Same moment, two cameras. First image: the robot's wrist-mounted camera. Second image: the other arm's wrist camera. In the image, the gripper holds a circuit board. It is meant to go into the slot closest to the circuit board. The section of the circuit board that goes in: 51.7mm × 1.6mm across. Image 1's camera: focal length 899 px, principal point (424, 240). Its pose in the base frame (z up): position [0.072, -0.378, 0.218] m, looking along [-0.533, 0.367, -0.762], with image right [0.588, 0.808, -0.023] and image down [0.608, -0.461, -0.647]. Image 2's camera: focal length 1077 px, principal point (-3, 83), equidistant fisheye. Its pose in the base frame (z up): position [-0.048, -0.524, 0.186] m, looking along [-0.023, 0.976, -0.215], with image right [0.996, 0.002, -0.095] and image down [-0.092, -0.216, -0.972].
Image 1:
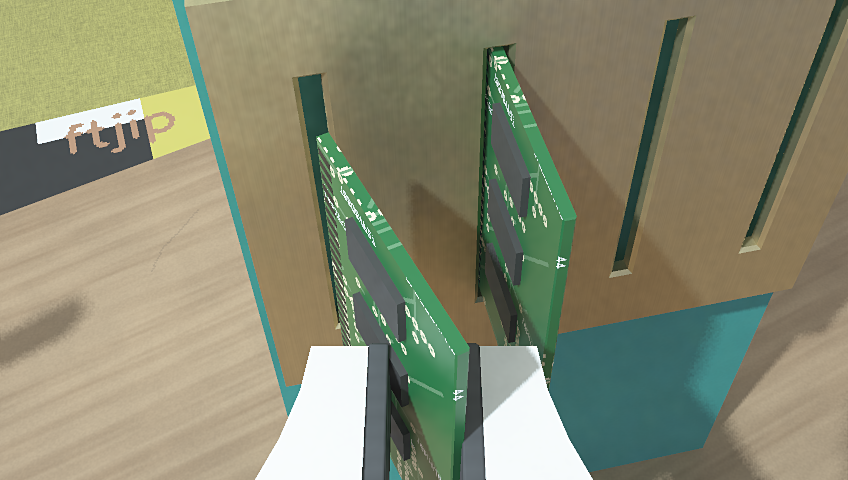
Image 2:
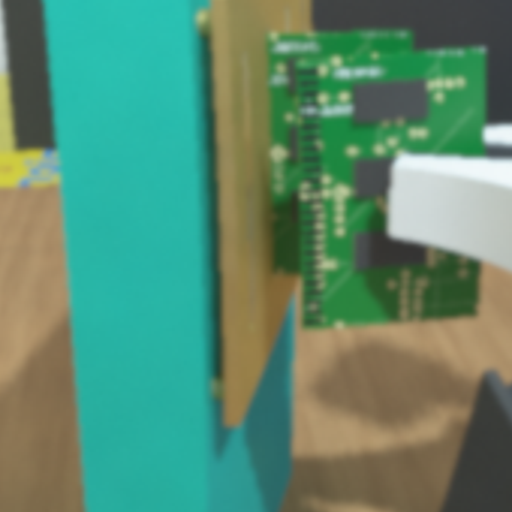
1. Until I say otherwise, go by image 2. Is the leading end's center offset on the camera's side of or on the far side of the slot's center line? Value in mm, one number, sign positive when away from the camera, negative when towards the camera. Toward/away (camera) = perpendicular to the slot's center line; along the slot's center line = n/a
0
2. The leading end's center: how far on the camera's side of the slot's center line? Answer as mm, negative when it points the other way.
0
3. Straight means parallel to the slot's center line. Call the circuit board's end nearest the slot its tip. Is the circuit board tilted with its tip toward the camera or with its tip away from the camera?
It's tilted 14° with its tip toward the camera.
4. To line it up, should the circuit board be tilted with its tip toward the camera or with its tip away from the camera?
Tilt it 14° with its tip away from the camera.
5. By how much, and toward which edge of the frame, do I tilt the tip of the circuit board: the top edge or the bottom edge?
5° toward the top edge
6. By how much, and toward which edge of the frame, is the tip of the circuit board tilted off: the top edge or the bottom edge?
5° toward the bottom edge
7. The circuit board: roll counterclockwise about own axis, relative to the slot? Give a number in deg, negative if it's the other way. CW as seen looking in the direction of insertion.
-1
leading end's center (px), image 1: (338, 271)
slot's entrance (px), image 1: (331, 220)
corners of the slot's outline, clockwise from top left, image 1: (298, 80), (321, 77), (356, 323), (338, 326)
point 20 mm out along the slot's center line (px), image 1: (353, 330)
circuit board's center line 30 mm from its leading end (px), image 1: (437, 443)
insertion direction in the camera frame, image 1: [-0.21, -0.74, 0.64]
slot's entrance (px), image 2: (250, 196)
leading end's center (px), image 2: (300, 200)
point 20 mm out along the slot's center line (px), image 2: (357, 200)
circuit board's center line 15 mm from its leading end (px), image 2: (380, 194)
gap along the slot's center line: 10 mm
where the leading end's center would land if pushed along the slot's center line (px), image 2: (249, 198)
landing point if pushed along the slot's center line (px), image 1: (328, 222)
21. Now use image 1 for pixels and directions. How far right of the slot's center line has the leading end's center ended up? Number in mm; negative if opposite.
0
